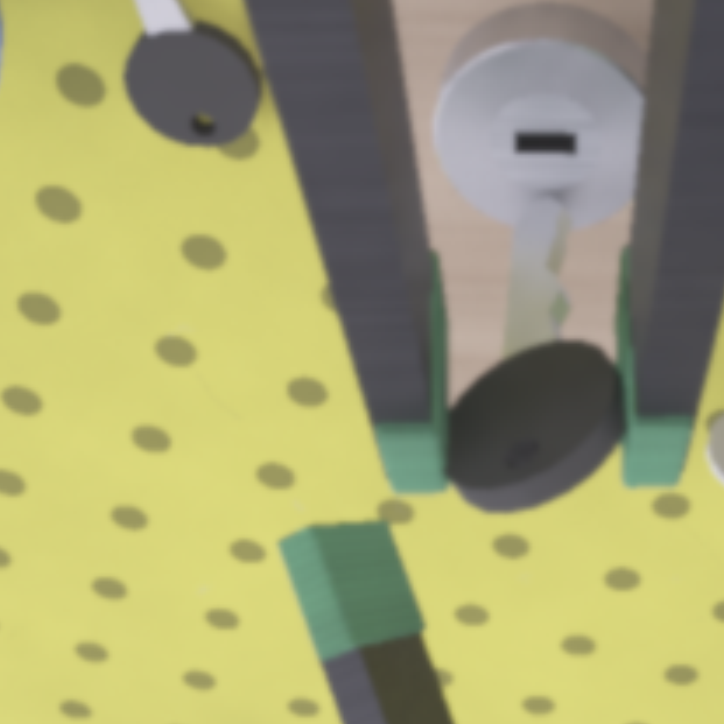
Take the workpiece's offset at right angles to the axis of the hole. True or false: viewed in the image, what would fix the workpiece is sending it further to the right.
False

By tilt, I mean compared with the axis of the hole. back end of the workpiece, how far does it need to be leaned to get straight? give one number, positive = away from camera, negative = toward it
+2°

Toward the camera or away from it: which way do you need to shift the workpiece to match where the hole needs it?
Toward

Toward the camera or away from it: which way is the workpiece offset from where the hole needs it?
Away

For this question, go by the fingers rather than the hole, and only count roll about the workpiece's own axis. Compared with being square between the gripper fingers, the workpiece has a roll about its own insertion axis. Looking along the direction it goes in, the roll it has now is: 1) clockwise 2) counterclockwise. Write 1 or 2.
2

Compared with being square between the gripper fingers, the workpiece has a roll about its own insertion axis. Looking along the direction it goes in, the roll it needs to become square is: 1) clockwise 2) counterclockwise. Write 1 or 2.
1

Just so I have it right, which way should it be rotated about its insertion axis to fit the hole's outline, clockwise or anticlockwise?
Clockwise

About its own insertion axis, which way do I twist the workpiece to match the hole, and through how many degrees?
Clockwise, through 27 degrees.

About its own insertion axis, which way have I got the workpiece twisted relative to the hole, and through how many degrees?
Counterclockwise, through 27 degrees.
